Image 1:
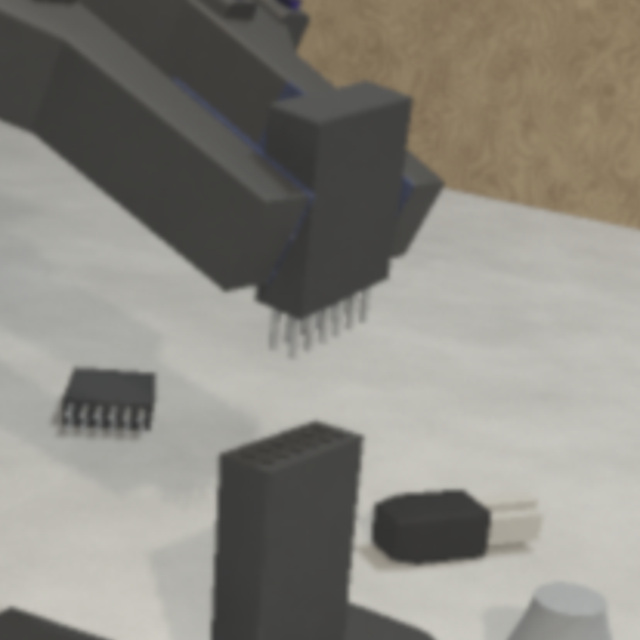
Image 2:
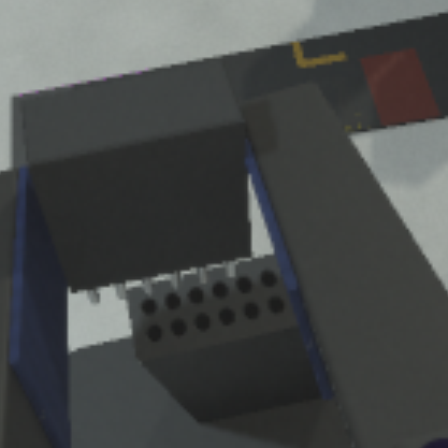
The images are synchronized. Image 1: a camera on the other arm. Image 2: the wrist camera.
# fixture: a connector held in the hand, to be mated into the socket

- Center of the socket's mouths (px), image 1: (294, 444)
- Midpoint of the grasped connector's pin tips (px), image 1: (319, 334)
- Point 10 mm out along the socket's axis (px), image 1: (299, 381)
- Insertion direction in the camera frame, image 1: [-0.14, 0.91, 0.39]
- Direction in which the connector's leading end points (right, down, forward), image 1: [-0.19, 0.81, 0.56]
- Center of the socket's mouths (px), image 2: (211, 305)
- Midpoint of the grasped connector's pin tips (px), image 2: (160, 272)
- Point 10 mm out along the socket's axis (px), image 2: (198, 284)
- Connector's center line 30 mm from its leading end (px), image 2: (133, 135)
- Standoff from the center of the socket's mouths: 16.6 mm
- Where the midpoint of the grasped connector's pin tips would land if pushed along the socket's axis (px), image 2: (184, 309)
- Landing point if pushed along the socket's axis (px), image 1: (311, 439)
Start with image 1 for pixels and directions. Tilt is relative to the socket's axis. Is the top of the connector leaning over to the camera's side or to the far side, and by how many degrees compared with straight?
To the camera's side, 11.4 degrees.
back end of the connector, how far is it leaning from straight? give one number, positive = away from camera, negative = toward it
-11.4°
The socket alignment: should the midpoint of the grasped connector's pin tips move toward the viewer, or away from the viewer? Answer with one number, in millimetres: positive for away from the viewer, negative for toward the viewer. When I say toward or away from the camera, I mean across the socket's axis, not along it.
-2.9
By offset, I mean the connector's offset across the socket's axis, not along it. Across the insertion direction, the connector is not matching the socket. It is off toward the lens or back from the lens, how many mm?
Back from the lens, 2.9 mm.
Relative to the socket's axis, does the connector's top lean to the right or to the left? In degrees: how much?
Right, 1.4°
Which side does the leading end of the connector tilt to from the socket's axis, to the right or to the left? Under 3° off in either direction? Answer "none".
none
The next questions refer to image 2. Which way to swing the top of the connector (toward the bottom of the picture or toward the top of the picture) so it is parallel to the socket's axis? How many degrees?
Down, 8.7°
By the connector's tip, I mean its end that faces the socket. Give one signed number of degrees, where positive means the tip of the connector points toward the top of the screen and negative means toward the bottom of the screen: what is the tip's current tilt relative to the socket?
-8.7
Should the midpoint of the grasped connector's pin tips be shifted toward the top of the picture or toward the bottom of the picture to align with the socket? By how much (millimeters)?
Up, 0.2 mm
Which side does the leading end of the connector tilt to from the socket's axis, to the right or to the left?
Left
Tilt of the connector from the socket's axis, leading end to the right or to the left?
Left
